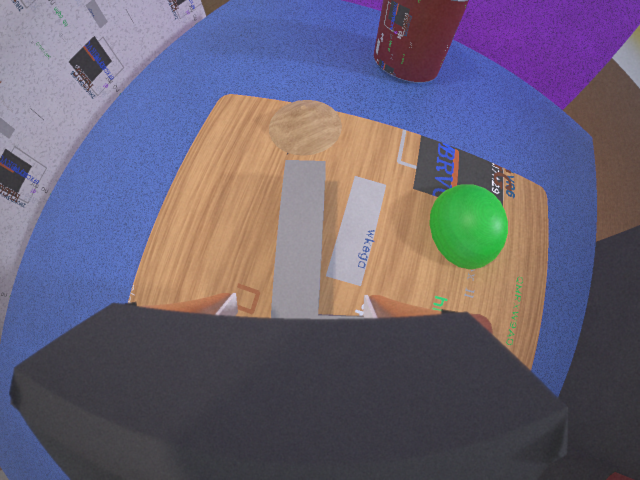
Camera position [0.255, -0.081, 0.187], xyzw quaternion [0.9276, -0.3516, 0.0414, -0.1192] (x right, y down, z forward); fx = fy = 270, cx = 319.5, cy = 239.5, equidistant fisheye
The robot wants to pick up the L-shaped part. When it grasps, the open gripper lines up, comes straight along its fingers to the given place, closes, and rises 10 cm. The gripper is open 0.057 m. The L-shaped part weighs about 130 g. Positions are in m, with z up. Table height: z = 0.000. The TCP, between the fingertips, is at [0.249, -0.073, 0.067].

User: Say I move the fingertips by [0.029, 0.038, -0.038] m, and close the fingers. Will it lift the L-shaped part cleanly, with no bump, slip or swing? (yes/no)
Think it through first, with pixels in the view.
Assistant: Open fingertips: [254, 227] and [346, 227]
Their height above the table: 0.030 m
Way in: clear.
The fingers overlap it by 0.003 m from their tips.
Width at the pads: 0.027 m
Once gripped, the pads press on it about 5° from head-on.
Weight: about 130 g
Center of mass: [317, 281]
The pads can hold that.
Answer: yes
